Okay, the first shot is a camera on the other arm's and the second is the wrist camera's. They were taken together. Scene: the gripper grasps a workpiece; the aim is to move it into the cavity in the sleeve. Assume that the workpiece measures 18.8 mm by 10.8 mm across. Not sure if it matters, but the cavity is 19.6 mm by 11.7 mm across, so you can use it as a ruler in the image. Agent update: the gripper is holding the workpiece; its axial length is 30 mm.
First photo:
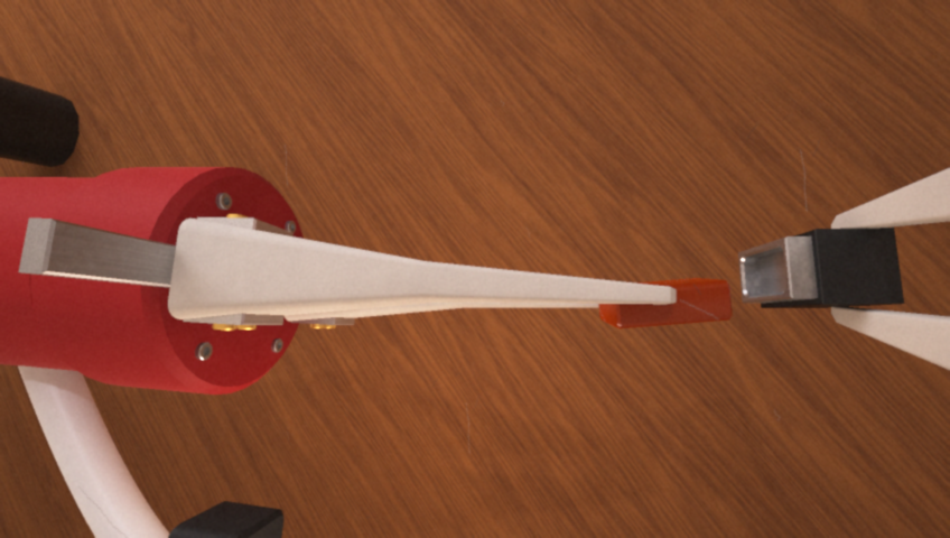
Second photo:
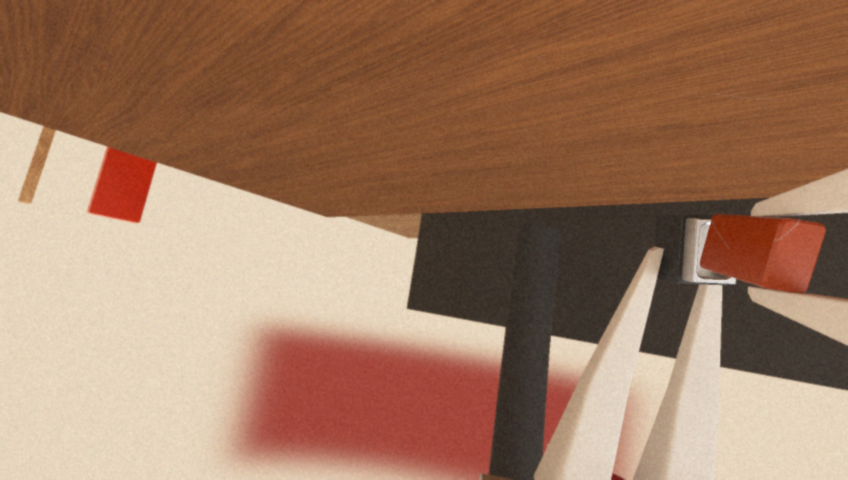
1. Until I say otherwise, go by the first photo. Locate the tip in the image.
[713, 297]

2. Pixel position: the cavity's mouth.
[761, 273]

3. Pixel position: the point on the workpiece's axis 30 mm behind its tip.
[607, 306]

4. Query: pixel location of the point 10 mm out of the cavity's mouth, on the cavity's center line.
[723, 273]

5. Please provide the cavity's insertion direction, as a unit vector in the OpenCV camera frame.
[0.99, -0.01, -0.10]

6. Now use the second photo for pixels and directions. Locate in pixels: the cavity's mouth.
[716, 251]

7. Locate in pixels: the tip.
[721, 243]

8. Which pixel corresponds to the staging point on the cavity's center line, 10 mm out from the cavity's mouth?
[737, 253]

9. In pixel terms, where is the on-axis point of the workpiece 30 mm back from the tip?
[795, 256]

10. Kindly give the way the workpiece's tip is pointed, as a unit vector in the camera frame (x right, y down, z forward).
[0.15, -0.11, 0.98]

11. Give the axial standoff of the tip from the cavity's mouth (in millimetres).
11.6 mm

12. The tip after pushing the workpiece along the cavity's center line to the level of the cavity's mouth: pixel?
[698, 241]

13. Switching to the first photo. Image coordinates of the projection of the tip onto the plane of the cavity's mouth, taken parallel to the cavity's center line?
[756, 297]

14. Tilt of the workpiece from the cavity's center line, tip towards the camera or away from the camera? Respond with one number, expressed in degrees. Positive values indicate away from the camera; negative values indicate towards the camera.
4.2

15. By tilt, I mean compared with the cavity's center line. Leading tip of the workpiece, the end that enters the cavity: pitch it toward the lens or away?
Toward the lens

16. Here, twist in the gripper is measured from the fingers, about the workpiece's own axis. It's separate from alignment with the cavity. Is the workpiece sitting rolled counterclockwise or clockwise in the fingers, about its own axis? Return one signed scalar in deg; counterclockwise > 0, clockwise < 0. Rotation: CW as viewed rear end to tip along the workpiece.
-8.8

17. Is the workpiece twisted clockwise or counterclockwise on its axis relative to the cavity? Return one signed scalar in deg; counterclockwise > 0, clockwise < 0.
-8.3

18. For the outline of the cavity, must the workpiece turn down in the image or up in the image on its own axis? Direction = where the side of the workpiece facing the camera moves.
Up

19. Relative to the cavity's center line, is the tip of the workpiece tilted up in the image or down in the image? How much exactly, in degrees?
Up, 4.3 degrees

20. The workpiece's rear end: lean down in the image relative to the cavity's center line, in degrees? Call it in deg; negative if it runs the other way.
4.3

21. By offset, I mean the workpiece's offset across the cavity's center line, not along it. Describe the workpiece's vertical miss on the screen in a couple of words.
Too far down

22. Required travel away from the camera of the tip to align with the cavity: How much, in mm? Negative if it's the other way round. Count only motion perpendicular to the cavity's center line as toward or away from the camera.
-2.7

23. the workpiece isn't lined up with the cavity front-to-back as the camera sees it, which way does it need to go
forward, toward the camera
